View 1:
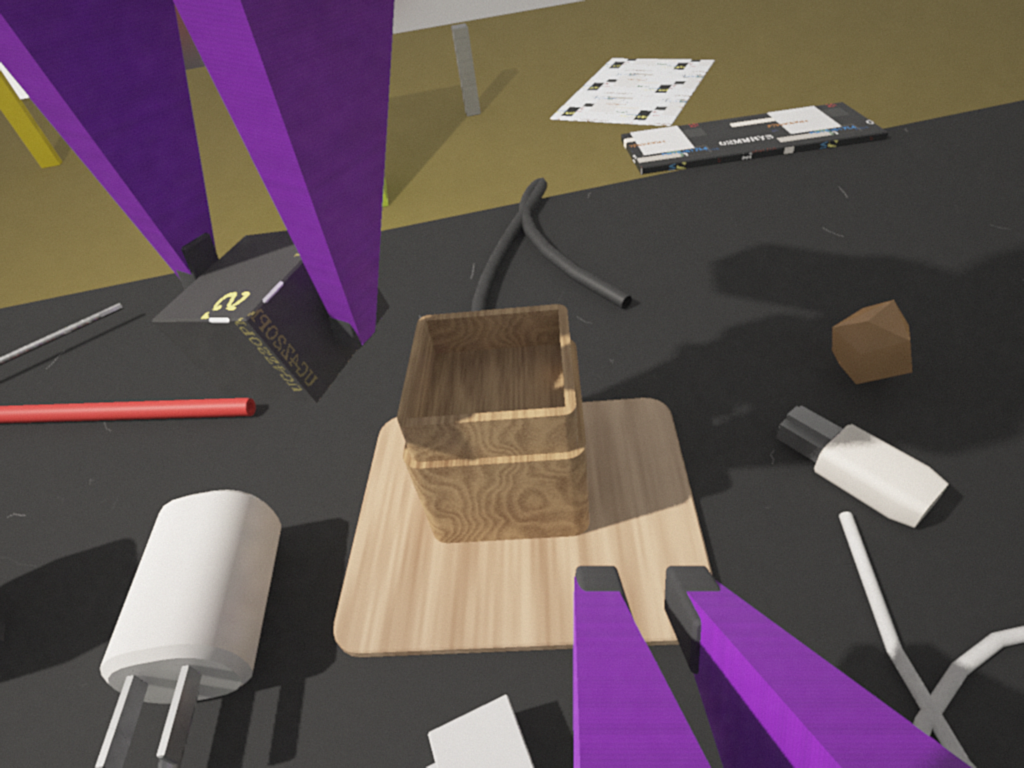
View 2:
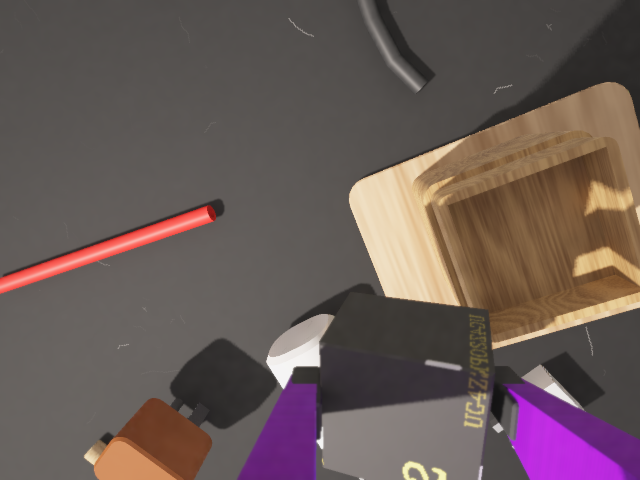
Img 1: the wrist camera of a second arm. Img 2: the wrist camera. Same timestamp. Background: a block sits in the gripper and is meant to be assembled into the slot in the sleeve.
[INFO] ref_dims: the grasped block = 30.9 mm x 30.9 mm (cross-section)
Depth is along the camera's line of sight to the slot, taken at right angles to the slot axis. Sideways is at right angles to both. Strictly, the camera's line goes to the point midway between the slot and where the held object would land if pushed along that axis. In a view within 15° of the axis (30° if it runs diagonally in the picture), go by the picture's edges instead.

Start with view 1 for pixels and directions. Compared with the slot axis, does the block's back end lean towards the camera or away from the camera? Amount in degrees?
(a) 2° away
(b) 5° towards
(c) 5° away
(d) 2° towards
c
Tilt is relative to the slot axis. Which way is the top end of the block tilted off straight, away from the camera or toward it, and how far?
Away from the camera, 5 degrees
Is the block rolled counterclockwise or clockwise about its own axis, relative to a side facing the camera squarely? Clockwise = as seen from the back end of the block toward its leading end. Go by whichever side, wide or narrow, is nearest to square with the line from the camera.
Counterclockwise
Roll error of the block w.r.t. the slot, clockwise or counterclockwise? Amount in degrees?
Clockwise, 22°
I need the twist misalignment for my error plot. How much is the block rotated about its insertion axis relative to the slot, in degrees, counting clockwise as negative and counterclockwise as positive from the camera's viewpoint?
-22°
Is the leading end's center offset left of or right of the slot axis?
Left
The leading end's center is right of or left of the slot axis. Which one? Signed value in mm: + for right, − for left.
-41.3
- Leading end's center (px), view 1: (309, 351)
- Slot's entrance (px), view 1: (488, 359)
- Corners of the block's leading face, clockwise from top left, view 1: (302, 310), (388, 309), (317, 402), (228, 394)
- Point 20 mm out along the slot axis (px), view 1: (476, 297)
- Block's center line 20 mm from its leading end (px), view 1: (256, 284)
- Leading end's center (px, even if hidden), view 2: (412, 356)
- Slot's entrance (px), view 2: (545, 247)
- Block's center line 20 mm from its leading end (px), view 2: (400, 414)
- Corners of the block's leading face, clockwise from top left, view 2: (352, 292), (485, 310), (472, 421), (352, 395)
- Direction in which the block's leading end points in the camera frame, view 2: [0.33, -0.30, 0.89]
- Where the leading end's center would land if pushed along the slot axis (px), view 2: (407, 328)
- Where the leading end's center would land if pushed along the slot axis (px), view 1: (331, 397)
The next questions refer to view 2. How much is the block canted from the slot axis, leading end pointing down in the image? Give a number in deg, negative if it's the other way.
-5
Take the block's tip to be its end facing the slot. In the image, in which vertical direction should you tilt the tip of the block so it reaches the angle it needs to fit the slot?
Down
